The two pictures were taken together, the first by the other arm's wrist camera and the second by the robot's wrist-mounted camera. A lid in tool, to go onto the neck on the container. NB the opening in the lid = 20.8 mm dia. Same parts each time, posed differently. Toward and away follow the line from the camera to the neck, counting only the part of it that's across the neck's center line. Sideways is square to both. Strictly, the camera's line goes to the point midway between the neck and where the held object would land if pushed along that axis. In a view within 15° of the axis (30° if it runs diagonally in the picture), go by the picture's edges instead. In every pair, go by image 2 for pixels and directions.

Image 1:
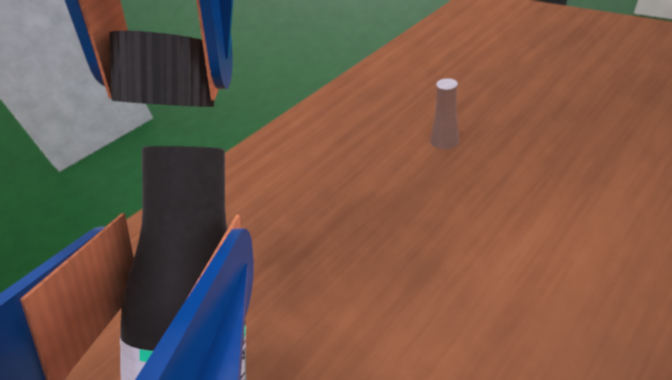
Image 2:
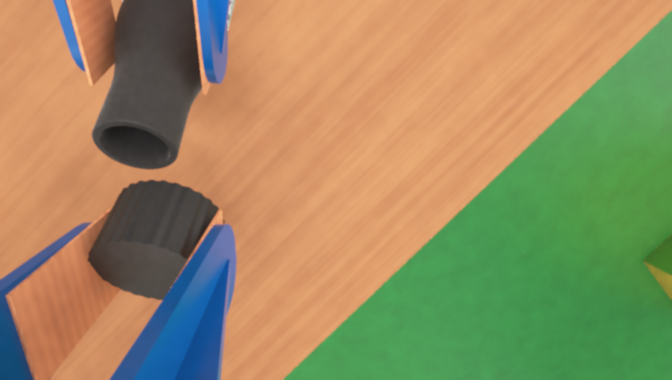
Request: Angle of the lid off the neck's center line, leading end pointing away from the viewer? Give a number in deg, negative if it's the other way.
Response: +6.7
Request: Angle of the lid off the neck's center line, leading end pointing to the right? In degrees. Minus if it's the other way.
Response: +6.6
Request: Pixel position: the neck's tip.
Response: (135, 147)

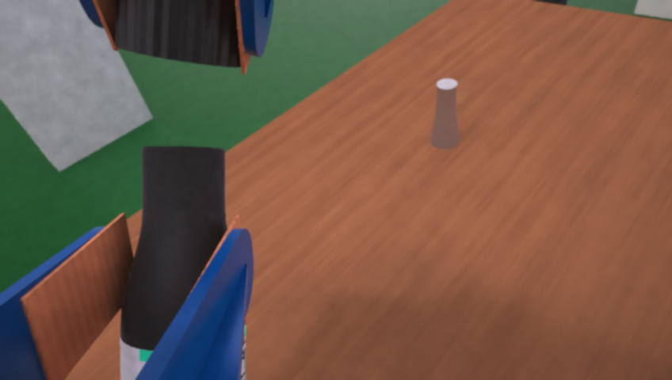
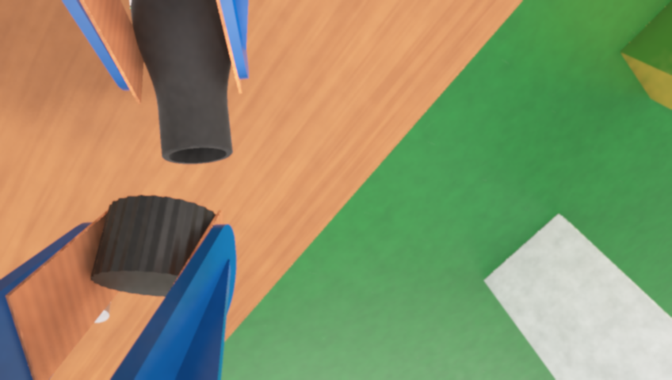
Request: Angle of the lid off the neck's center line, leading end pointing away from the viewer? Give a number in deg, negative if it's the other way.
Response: +13.0
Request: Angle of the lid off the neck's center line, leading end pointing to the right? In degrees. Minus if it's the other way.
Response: +13.3
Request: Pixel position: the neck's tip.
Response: (198, 155)

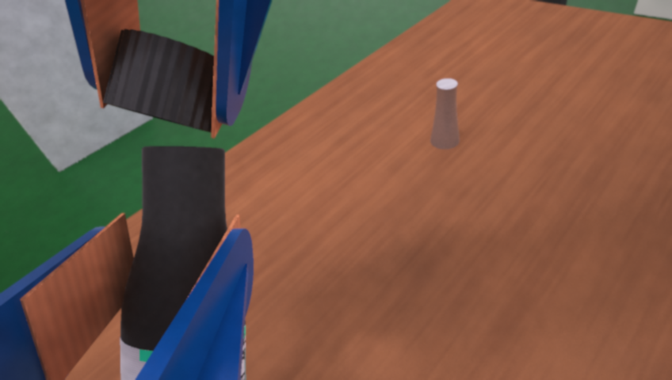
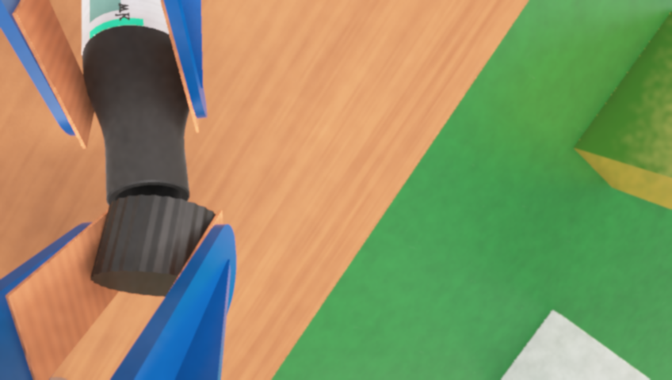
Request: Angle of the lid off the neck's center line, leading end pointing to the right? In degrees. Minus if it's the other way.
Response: +14.0
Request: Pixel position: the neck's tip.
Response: (149, 199)

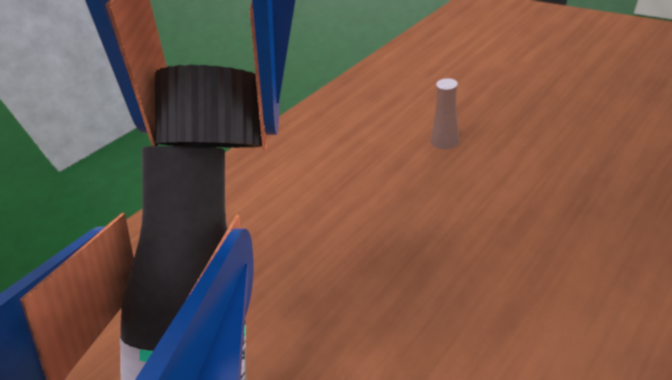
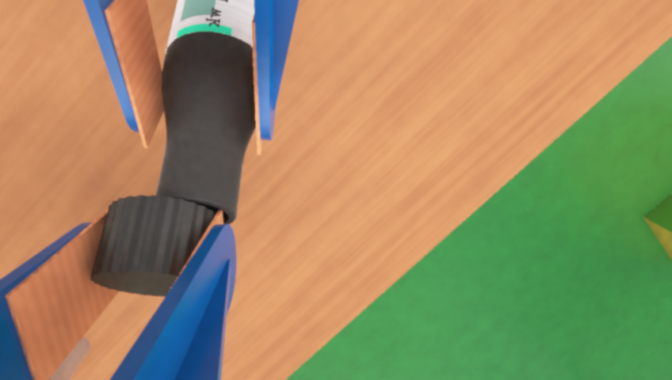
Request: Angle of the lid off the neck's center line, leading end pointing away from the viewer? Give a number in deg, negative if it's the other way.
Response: 0.0
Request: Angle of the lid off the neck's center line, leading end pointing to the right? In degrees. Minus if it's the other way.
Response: 0.0
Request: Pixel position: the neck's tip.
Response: (195, 214)

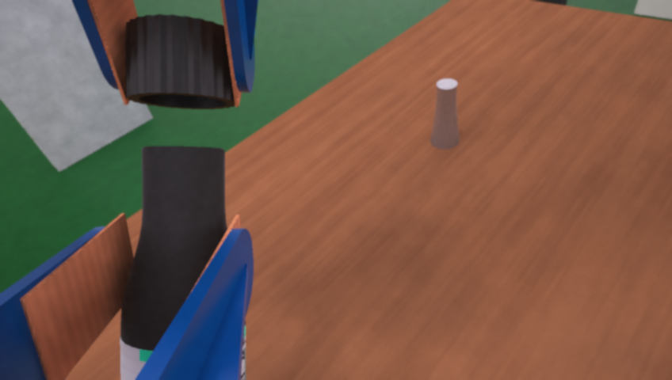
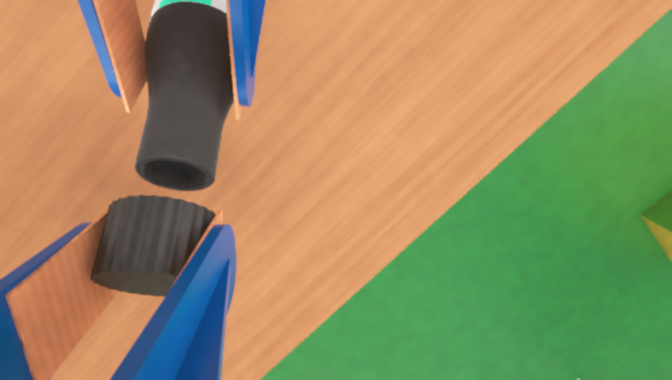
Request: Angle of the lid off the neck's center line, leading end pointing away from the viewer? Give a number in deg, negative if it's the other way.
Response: 0.0
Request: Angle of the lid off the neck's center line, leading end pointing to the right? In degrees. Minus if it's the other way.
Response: 0.0
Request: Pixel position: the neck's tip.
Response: (175, 175)
